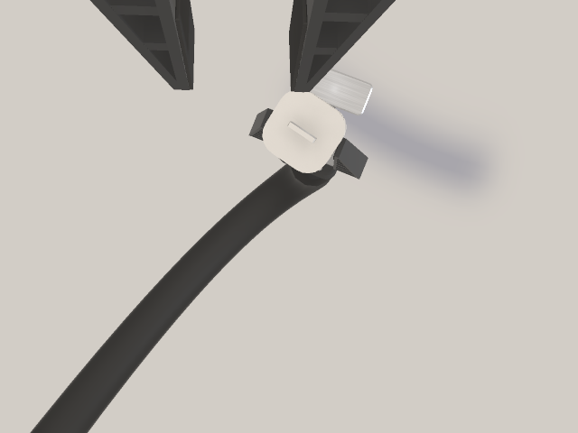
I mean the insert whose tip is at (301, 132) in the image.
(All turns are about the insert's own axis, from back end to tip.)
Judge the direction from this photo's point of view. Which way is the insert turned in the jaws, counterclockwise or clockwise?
Clockwise

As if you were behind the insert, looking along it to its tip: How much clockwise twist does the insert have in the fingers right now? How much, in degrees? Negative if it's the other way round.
-12

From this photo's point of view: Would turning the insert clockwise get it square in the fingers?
No
